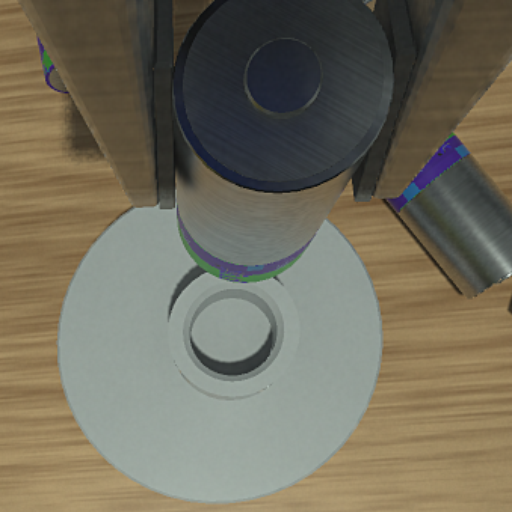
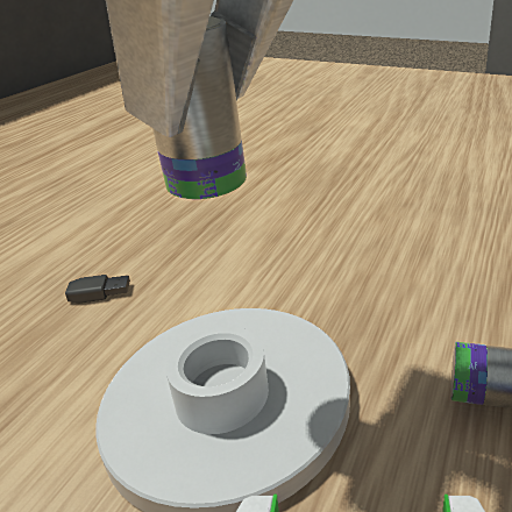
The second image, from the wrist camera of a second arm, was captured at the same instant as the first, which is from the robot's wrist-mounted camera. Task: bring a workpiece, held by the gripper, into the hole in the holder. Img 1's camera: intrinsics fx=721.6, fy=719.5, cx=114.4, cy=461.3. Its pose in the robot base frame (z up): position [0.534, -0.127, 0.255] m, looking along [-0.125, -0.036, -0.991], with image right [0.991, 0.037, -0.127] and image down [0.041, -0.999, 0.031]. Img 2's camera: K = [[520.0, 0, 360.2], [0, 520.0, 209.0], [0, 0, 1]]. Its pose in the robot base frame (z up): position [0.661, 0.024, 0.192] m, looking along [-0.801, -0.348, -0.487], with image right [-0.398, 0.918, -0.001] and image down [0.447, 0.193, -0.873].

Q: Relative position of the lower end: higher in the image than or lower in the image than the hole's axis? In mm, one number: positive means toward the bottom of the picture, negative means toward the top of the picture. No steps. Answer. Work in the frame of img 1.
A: -9.7

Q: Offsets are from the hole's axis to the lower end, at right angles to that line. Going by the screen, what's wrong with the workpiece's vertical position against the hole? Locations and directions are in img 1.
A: It's high

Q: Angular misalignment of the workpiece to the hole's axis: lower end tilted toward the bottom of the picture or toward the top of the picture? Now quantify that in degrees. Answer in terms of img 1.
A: 0.1 degrees down
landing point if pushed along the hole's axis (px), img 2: (236, 363)
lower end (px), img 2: (207, 180)
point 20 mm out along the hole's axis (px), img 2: (208, 321)
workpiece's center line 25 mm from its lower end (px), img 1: (260, 162)
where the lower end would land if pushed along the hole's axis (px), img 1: (231, 299)
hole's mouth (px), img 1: (233, 331)
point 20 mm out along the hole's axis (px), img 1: (235, 320)

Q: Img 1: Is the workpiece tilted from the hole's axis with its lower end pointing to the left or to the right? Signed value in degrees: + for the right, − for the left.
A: -1.7
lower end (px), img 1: (246, 213)
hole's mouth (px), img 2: (215, 358)
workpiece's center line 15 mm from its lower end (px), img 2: (199, 138)

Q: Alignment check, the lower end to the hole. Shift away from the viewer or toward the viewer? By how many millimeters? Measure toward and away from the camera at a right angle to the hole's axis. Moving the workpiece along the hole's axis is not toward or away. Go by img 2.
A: 5.9 mm away

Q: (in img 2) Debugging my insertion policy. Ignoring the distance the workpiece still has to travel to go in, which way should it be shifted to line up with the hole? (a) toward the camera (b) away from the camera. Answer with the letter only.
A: b
